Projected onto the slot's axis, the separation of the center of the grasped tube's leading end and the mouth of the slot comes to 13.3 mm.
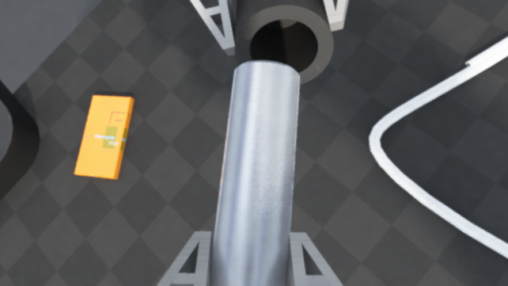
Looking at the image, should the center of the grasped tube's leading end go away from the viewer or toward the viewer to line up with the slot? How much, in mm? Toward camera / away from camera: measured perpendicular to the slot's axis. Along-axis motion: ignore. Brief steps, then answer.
Leading end at (267, 72), slot at (283, 49)
Gap along the axis ≈ 13.3 mm
Pushed straight in, it lands at (265, 47)
Its miss has a component of 3.1 px toward the viewer
Scale that way ≈ 2.69 px/mm
Offset = 3.1 / 2.69 = 1.2 mm
Answer: 1.2 mm away
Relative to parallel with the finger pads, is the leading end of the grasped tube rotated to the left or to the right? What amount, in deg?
6° right
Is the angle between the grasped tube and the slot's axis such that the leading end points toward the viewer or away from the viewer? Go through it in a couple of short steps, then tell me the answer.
If it were straight, the grasped tube would be seen about 36° from end-on
It's seen about 67° from end-on
Its rear end leans 67 - 36 = 31° away from the viewer, so its leading end points toward the viewer
Answer: toward
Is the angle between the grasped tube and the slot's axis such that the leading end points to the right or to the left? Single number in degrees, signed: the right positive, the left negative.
9
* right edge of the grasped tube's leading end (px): (296, 74)
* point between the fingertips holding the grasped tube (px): (250, 241)
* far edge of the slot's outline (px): (285, 76)
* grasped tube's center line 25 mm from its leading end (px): (259, 158)
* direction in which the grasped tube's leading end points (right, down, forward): [0.12, -0.92, 0.38]
